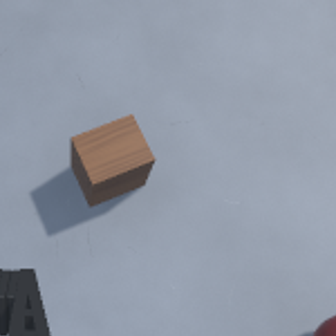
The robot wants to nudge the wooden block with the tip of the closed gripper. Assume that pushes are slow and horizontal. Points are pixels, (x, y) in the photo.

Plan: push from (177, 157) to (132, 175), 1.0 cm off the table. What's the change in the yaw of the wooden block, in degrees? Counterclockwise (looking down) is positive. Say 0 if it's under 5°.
-39
